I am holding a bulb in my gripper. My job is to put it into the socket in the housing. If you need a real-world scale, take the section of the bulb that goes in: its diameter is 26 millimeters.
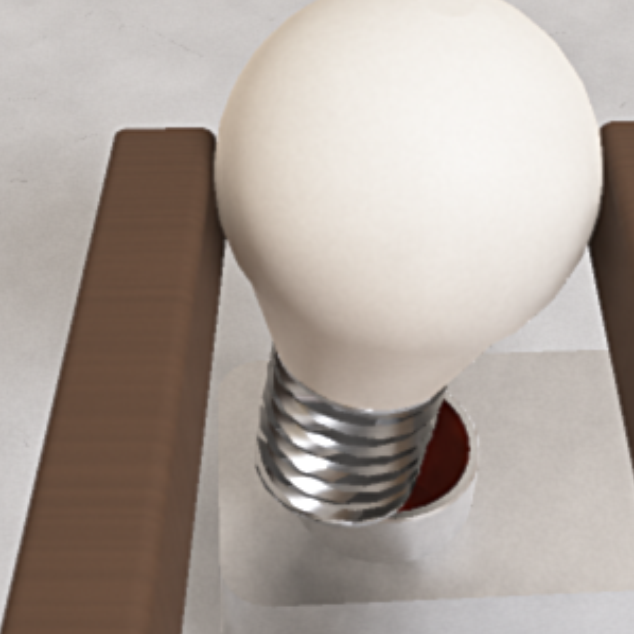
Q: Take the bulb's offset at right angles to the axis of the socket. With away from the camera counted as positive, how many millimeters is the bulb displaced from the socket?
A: -7.6 mm
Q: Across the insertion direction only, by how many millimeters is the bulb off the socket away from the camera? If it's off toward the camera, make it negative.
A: -7.6 mm
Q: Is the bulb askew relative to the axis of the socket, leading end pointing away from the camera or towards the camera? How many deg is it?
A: 4° towards
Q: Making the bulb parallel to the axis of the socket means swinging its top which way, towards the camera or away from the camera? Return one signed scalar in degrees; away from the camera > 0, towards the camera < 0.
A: -4
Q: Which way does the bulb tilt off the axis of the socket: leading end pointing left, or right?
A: Left
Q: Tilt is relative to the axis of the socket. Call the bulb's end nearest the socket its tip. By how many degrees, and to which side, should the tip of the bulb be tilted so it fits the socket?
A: 7° to the right
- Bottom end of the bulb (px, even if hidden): [334, 463]
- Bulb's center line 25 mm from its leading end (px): [363, 346]
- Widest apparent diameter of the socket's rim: 170 px
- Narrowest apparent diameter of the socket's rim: 135 px
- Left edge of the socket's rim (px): [300, 432]
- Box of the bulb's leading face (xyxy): [259, 407, 409, 526]
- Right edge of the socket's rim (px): [470, 448]
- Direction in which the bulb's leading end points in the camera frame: [-0.15, 0.79, 0.59]
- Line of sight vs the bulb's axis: 42°
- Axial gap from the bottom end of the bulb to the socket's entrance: 2.6 mm
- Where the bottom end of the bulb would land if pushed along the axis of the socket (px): [334, 474]
